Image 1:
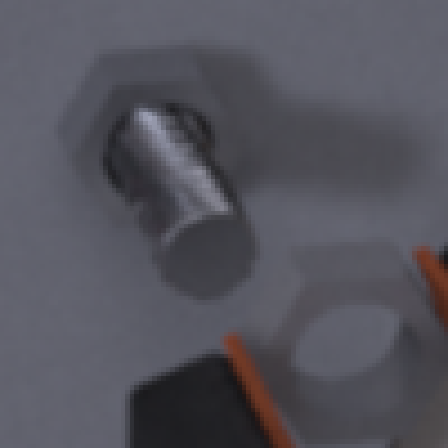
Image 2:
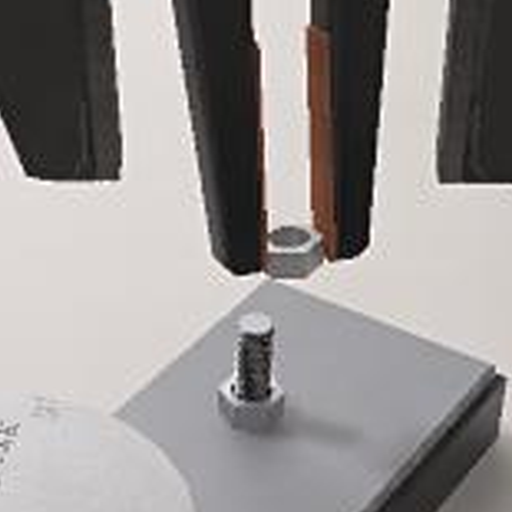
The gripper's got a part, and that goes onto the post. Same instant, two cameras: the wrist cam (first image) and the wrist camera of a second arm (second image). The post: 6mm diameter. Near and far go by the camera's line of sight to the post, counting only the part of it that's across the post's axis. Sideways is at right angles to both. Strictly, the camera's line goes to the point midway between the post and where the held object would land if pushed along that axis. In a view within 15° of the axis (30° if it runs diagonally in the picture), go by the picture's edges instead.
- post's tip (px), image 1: [209, 256]
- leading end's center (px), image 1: [337, 321]
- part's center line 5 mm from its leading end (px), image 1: [355, 361]
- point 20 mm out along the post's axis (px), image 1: [294, 431]
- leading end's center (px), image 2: [288, 264]
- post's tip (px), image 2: [256, 322]
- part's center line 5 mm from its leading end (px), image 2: [288, 237]
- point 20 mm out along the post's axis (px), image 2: [262, 219]
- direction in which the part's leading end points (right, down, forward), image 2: [0.03, 0.87, 0.49]
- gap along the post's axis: 11.0 mm
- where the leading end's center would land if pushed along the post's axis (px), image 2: [284, 320]
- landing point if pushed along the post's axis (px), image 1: [288, 231]
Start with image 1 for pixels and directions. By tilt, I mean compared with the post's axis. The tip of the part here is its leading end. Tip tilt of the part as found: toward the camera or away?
As found, the tip is tilted 5° away from the camera.
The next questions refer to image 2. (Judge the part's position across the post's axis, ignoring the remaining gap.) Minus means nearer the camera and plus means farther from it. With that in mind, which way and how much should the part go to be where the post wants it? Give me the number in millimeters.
-1.2 mm
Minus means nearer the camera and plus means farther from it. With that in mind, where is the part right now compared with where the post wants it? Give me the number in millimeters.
+1.2 mm
